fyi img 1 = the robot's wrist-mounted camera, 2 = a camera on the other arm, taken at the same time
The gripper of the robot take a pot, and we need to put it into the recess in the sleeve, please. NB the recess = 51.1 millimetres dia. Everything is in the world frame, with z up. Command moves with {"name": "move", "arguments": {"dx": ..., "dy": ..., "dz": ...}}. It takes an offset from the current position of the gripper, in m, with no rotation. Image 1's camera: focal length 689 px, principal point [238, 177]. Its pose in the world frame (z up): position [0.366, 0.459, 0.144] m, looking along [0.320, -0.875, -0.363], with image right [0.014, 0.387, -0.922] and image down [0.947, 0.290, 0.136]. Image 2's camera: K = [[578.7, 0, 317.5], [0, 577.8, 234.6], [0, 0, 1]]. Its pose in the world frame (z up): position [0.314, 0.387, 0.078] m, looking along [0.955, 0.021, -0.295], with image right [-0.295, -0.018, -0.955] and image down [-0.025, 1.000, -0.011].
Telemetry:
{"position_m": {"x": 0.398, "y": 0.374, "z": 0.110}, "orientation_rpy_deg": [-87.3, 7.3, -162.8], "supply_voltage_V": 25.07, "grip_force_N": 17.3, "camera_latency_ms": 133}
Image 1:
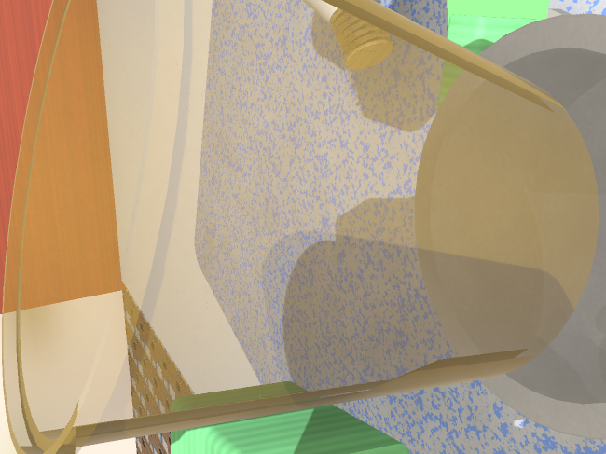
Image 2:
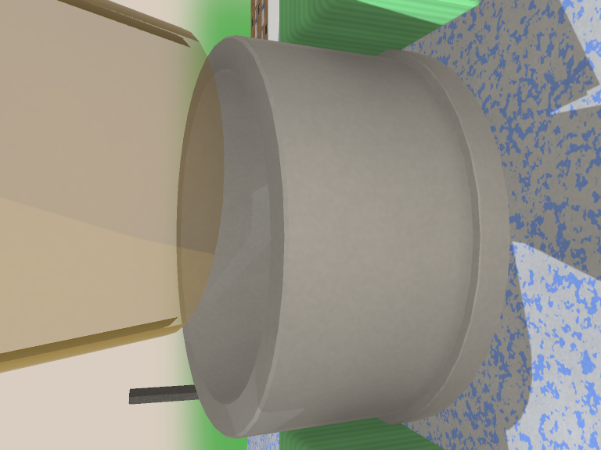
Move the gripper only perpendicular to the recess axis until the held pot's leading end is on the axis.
{"name": "move", "arguments": {"dx": -0.003, "dy": 0.008, "dz": 0.000}}
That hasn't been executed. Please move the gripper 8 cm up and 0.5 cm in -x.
{"name": "move", "arguments": {"dx": -0.005, "dy": 0.000, "dz": 0.080}}
